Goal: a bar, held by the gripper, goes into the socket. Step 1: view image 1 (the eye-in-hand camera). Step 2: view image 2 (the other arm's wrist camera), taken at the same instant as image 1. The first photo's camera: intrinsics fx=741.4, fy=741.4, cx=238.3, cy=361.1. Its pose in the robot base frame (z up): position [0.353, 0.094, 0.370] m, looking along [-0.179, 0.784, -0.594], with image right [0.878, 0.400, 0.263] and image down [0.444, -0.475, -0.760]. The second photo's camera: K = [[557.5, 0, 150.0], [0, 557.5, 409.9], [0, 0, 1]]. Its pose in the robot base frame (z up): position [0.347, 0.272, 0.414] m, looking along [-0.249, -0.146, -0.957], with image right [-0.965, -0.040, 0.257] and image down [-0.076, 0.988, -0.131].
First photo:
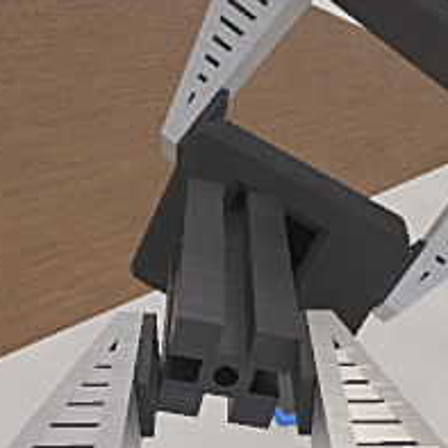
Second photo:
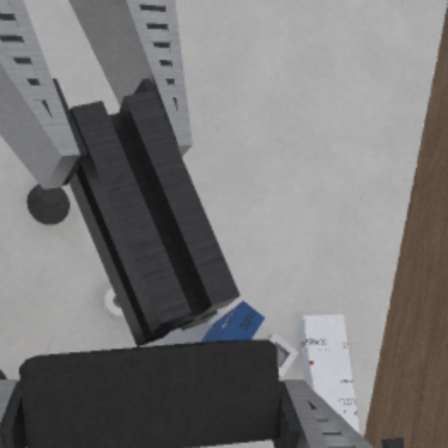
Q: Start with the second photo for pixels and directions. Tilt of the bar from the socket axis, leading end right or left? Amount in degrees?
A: right, 18°

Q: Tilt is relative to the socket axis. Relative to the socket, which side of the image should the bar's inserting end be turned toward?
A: Left

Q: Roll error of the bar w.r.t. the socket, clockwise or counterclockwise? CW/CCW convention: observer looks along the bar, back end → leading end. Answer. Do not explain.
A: counterclockwise

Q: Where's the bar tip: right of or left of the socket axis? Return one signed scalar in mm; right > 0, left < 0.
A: +9

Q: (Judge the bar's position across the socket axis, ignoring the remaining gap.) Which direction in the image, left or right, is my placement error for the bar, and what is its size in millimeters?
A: Right, 9 mm

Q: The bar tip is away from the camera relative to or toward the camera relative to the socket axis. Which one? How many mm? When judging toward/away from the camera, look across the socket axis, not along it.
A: toward, 1 mm

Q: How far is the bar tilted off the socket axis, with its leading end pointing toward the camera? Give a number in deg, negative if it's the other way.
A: +8

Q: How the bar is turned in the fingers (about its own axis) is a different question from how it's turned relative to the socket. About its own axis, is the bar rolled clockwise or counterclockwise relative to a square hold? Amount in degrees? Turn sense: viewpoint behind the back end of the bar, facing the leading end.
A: clockwise, 14°
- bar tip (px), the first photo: [224, 229]
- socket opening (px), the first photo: [256, 251]
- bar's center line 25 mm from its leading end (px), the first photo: [224, 292]
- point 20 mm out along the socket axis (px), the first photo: [242, 273]
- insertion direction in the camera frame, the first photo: [0.16, -0.36, 0.92]
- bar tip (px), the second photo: [186, 322]
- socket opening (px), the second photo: [151, 347]
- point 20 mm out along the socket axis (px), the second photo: [144, 260]
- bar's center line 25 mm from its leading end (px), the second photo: [145, 224]
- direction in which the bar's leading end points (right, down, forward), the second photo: [0.38, 0.92, -0.03]
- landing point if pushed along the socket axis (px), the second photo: [187, 344]
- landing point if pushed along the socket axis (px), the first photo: [228, 224]

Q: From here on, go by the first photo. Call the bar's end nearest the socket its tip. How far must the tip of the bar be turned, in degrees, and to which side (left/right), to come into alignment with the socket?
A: 10 degrees, right

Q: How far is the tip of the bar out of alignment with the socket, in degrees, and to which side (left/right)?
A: 10 degrees, left

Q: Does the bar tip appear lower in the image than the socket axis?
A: no

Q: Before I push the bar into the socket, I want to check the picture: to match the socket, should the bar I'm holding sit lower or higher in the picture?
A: lower
